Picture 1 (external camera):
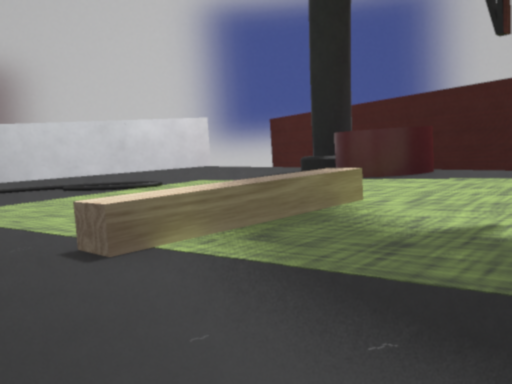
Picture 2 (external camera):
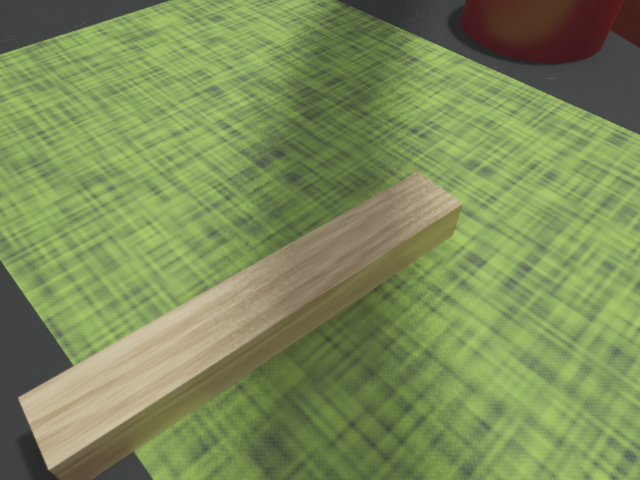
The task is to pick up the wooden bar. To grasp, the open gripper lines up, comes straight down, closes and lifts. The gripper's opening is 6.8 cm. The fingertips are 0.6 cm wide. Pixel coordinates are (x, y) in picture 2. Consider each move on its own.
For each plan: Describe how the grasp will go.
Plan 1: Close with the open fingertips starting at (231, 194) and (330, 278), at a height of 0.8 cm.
A finger hits the wooden bar on the way in.
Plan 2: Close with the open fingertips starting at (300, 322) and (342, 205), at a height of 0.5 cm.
A finger hits the wooden bar on the way in.
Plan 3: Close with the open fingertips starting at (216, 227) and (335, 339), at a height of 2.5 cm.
The fingers miss it, and close on air.
